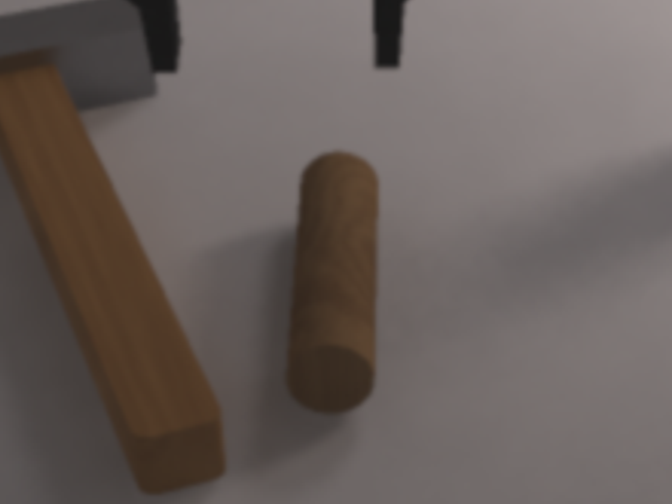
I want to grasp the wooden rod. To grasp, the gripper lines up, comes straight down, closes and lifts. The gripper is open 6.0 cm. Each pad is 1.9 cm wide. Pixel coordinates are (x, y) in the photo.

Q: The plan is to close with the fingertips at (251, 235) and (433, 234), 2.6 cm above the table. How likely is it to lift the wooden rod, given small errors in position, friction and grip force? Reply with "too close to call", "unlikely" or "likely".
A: unlikely
